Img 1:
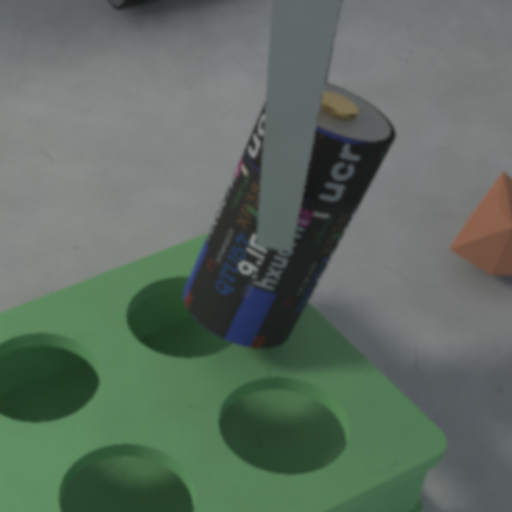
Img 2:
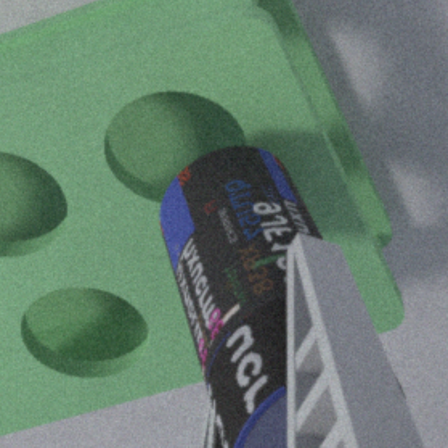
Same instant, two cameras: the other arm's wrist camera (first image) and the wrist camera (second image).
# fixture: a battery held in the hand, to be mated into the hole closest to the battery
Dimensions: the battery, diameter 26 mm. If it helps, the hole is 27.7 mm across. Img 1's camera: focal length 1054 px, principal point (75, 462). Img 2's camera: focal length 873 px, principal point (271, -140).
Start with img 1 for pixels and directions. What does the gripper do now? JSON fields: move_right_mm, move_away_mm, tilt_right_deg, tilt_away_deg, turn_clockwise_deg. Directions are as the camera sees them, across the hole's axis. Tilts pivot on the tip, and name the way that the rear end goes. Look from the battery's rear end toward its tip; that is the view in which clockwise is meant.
{"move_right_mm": -11.6, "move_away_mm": 4.3, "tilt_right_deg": -16, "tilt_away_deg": -10, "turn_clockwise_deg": 0}
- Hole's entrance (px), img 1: (185, 315)
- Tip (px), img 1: (236, 312)
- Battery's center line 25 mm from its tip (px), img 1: (282, 218)
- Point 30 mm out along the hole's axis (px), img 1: (193, 210)
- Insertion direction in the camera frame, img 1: [0.02, 0.63, 0.77]
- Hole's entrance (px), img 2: (175, 149)
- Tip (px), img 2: (226, 203)
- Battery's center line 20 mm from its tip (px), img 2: (257, 281)
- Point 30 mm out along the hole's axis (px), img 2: (156, 280)
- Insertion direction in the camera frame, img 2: [0.00, -0.39, 0.92]
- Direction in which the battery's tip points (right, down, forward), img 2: [-0.31, -0.30, 0.90]
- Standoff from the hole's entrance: 6.3 mm
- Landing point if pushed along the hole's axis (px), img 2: (228, 179)
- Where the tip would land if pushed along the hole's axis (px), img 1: (234, 332)

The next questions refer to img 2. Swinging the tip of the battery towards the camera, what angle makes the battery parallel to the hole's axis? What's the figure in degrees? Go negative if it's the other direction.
+7.0

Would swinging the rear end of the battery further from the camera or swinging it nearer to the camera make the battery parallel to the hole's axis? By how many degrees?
7.0 degrees further
